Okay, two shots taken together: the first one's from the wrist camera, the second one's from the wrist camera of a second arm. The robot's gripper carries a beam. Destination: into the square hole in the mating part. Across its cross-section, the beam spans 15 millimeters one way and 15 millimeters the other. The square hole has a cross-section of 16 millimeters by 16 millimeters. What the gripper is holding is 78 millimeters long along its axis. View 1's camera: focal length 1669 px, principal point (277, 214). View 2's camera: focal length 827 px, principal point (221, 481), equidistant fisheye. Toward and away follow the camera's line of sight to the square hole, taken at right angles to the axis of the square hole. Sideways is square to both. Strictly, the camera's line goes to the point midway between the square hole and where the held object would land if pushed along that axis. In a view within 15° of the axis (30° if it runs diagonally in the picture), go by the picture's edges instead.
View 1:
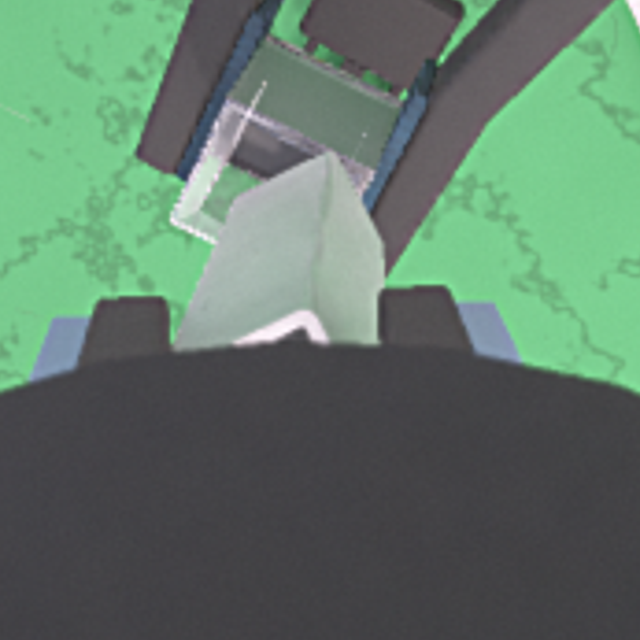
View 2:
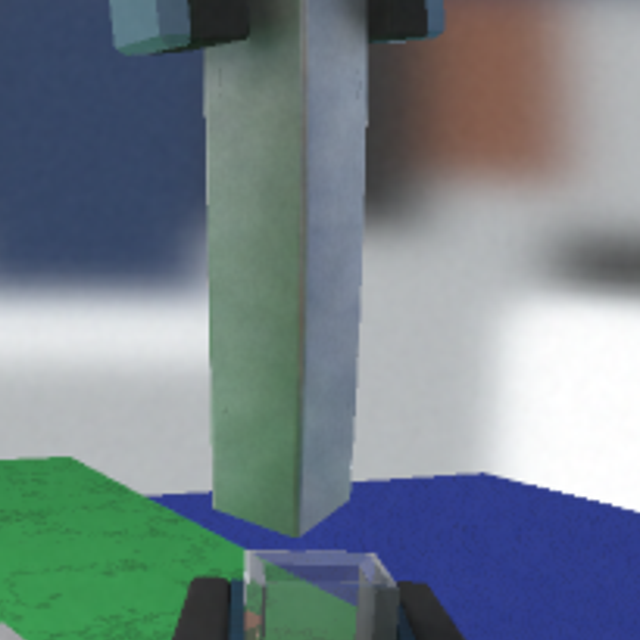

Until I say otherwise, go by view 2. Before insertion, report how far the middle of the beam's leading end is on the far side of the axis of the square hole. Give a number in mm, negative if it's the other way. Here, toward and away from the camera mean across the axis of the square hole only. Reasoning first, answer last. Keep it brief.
View 2: tip at (282, 502), square hole at (316, 566)
View 1: tip at (308, 225), square hole at (268, 198)
Let g be the gap along the axis, d the offset away from view 2's camera, and s the offset to the right in view 2
s ≈ -5.6 mm
In view 2 it looks 9.0 mm out along the axis: 0.97 g + 0.23 d + 0.01 s = 9.0
In view 1 it looks 0.7 mm out along the axis: 0.51 g + 0.86 d - 0.07 s = 0.7
Solving: g = 10.8 mm, d = -6.0 mm
Final answer: -6.0

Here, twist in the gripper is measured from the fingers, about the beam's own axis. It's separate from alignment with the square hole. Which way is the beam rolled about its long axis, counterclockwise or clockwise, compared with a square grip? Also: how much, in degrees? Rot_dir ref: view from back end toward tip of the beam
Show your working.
Across its tip, its midline runs from (240, 487) to (326, 517)
Square in the fingers, that would run from (257, 481) to (309, 524)
So it's rolled about 25° counterclockwise
Final answer: Counterclockwise, 25 degrees

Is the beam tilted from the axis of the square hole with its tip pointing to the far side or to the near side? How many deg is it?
Far side, 19 degrees
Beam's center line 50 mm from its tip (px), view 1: (288, 330)
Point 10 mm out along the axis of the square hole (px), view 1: (250, 233)
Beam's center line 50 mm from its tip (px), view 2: (287, 148)
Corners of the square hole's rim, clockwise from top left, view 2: (263, 553), (360, 555), (376, 580), (267, 577)
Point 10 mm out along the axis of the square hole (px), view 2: (320, 502)
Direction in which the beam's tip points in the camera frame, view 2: [0.01, 0.89, 0.45]
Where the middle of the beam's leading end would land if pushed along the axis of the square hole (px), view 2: (279, 573)
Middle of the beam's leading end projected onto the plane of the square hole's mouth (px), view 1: (325, 187)
